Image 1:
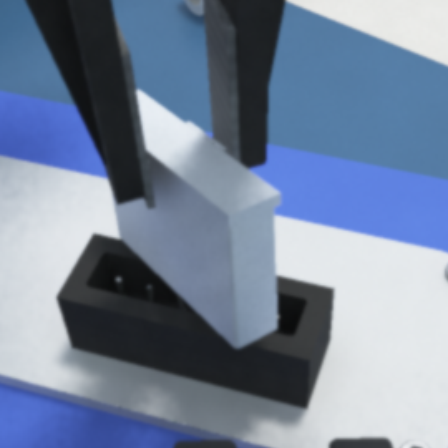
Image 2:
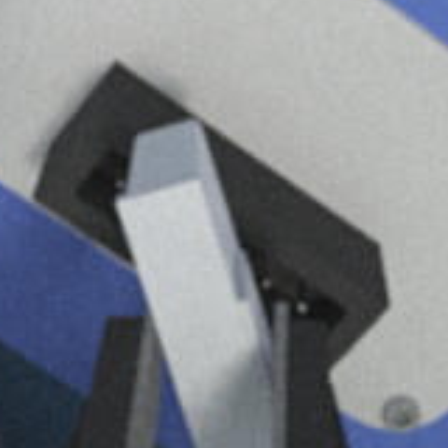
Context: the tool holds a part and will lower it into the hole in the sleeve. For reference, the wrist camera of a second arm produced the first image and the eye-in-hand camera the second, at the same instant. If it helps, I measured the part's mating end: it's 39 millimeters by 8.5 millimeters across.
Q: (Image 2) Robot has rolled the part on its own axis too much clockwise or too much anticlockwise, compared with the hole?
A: clockwise
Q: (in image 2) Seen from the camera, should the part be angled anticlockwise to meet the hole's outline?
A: Yes
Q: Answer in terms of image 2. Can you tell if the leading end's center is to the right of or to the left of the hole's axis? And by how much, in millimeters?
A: left, 0.1 mm
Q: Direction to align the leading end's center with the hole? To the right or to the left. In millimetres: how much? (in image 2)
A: right, 0.1 mm
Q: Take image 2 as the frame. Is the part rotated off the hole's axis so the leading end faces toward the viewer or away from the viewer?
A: away
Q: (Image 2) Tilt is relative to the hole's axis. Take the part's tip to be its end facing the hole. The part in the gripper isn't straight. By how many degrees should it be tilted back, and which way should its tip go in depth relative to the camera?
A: 10°, tip toward the camera
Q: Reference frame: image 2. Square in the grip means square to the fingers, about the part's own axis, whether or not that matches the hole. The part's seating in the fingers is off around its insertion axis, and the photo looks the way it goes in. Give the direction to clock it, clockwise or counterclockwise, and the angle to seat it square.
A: clockwise, 17°
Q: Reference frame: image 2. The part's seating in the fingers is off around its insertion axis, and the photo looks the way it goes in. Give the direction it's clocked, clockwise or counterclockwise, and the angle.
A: counterclockwise, 17°
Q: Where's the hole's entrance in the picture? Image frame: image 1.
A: [195, 292]
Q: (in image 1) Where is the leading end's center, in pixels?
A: [193, 279]
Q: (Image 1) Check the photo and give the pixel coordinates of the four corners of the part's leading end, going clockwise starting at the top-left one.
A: [117, 236], [156, 220], [279, 328], [236, 351]
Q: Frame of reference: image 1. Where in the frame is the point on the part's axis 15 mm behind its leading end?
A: [185, 208]
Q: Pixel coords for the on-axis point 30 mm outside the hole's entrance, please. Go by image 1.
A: [180, 166]
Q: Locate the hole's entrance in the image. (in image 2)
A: [212, 253]
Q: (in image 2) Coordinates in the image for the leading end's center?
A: [210, 268]
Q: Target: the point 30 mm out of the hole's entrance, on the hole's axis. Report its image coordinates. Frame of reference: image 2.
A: [202, 405]
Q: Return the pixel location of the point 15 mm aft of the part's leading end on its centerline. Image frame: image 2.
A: [211, 318]
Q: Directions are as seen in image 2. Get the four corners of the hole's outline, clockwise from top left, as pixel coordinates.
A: [109, 146], [350, 311], [309, 354], [71, 194]
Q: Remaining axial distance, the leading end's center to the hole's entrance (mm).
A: 3.5 mm
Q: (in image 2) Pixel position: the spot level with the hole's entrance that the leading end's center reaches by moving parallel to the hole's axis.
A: [211, 253]
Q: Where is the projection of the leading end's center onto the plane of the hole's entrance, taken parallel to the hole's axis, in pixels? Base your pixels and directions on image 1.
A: [194, 292]
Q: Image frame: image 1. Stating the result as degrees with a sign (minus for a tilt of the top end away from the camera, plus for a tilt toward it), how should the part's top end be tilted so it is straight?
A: +11°
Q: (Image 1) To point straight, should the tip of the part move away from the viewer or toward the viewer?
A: away
